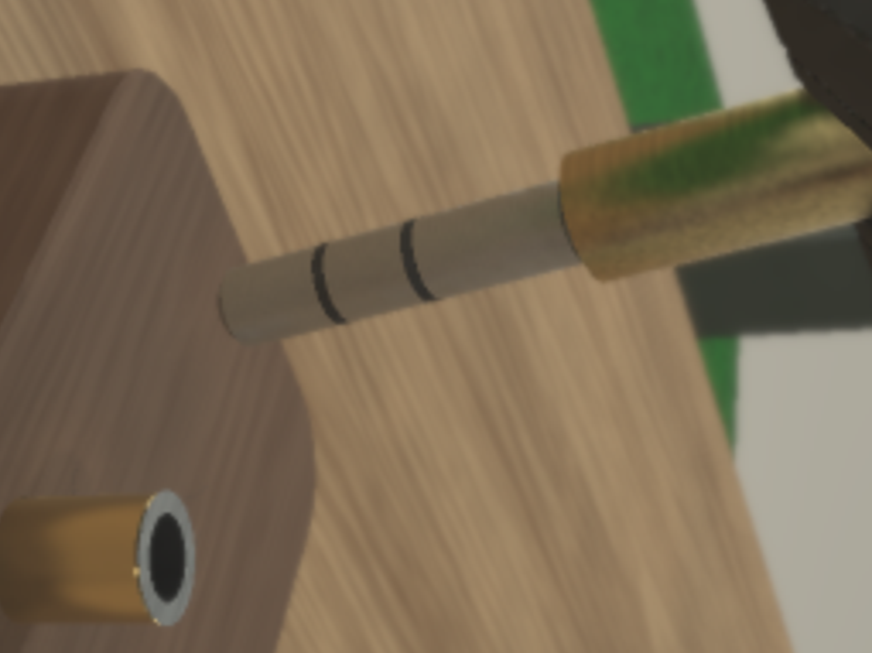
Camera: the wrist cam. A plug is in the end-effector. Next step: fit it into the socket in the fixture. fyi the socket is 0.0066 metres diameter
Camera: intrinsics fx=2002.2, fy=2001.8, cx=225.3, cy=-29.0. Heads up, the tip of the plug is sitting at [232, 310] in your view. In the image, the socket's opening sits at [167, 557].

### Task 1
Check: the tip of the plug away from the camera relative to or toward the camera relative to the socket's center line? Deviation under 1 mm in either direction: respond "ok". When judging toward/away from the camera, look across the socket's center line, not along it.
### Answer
Away
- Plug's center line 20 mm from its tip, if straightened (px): [477, 294]
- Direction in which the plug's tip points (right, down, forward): [-0.85, 0.30, 0.43]
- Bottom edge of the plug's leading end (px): [237, 338]
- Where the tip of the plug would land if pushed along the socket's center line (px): [175, 314]
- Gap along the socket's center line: 4.9 mm
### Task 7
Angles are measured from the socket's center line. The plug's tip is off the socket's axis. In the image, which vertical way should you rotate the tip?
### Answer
Up
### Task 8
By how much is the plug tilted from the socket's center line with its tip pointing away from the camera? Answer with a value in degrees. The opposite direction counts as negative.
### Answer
6
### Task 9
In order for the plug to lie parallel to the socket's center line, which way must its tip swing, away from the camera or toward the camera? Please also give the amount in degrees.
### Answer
6° toward
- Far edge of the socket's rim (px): [185, 554]
